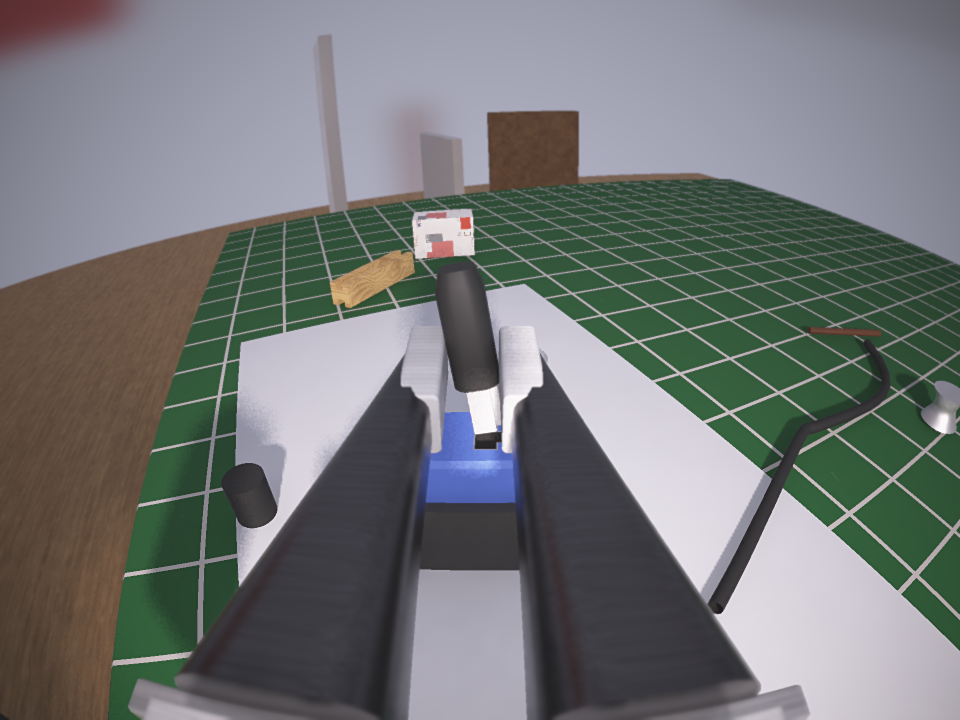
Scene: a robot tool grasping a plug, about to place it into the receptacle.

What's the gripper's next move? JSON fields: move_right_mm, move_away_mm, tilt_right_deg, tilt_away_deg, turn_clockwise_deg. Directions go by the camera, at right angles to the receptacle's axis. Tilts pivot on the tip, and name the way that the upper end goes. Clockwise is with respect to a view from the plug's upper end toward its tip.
{"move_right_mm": -0.2, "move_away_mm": 4.6, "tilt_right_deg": 8, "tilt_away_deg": -7, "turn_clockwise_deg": 2}
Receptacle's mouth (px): [486, 437]
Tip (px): [486, 423]
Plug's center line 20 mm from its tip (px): [474, 365]
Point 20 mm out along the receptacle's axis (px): [484, 386]
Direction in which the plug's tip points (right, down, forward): [0.17, 0.91, 0.39]
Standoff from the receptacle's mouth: 9 mm
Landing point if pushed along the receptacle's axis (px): [486, 446]
